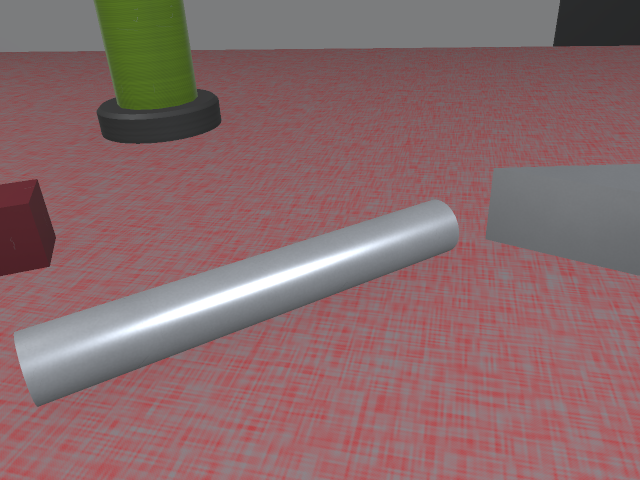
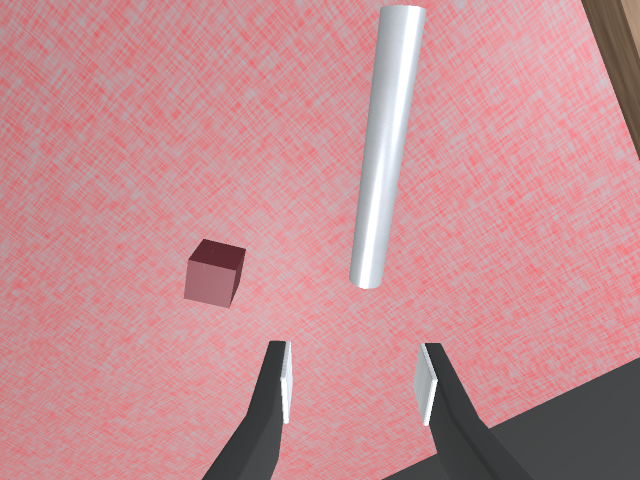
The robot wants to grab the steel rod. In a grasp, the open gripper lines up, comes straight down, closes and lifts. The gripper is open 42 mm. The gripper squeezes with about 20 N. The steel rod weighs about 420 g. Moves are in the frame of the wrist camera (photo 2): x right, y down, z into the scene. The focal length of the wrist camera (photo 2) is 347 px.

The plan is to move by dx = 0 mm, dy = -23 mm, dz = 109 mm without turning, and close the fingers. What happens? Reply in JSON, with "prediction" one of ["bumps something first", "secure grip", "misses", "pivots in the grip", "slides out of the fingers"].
{"prediction": "bumps something first"}

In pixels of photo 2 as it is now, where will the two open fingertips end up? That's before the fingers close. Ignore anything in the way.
[305, 269] and [370, 270]
